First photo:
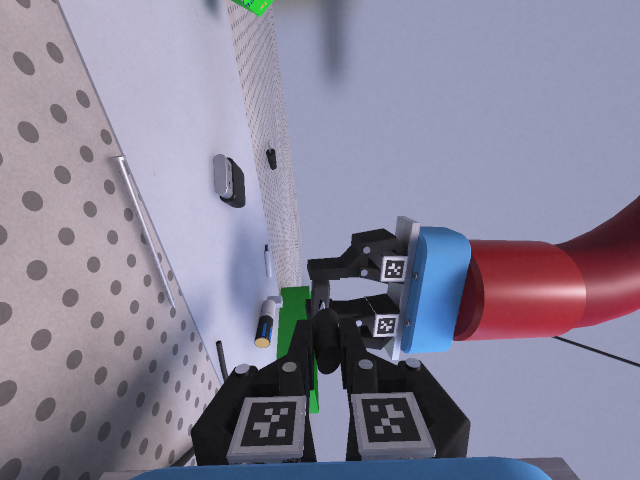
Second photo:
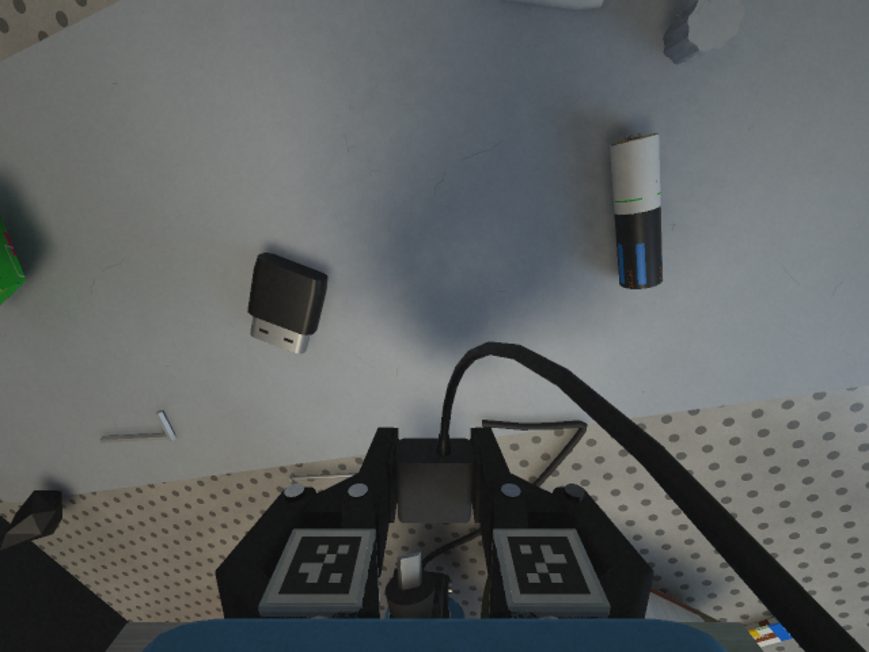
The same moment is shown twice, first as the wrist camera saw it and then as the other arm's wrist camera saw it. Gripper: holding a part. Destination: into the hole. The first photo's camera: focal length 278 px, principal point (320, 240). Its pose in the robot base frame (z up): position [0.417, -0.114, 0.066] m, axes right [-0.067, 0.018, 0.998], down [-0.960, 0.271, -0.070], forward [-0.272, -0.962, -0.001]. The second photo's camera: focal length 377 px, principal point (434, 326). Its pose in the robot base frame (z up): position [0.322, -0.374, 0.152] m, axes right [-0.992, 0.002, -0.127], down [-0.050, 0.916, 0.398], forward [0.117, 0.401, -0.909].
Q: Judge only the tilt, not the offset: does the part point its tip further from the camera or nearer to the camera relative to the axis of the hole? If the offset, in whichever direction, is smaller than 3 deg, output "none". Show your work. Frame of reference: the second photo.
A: Tip at (409, 555)
30 mm back along its center line: (411, 613)
If it were straight, that would be at (411, 609)
The difference has a component of 3.8 px nearer to the camera
At about 2.84 px/mm, that's 3.8 / 2.84 = 1.3 mm
Its rear end leans asin(1.3 / 30) = 2° that way, so its tip points further from the camera
Answer: none

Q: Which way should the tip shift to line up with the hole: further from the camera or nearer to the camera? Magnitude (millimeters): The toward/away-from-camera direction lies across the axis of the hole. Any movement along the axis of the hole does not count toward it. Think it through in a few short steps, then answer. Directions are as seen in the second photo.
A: The second photo: tip at (409, 555), hole at (442, 512)
The first photo: tip at (321, 308), hole at (321, 306)
Let g be the gap along the axis, d the offset away from the second photo's camera, and s the offset to the right in the second photo
s ≈ -11.6 mm
In the second photo it looks 13.9 mm out along the axis: 0.65 g - 0.76 d - 0.05 s = 13.9
In the first photo it looks 0.2 mm across the axis (right is positive): -0.99 d - 0.15 s = 0.2
Solving: g = 22.3 mm, d = 1.6 mm
Answer: Nearer, 1.6 mm

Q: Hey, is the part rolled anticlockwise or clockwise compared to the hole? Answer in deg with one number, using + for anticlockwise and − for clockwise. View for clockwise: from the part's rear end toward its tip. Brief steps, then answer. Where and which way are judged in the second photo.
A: Across its tip, its midline runs from (397, 558) to (421, 553)
Matched to the hole, that would run from (397, 555) to (421, 555)
So it's rolled about 13° clockwise
Answer: -13
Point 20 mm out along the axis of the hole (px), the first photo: (322, 325)
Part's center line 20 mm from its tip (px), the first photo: (324, 330)
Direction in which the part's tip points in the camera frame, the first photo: [-0.07, -0.28, 0.96]
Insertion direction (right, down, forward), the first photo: [-0.03, -0.27, 0.96]
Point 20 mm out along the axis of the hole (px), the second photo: (442, 554)
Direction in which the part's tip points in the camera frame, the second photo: [-0.01, -0.94, -0.35]
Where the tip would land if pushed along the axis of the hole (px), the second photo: (407, 509)
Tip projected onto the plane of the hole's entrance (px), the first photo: (320, 289)

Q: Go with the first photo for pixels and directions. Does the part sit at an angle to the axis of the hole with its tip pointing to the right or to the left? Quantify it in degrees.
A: Left, 2 deg

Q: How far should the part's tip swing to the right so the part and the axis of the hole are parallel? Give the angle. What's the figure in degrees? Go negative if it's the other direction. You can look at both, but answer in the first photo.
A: 2
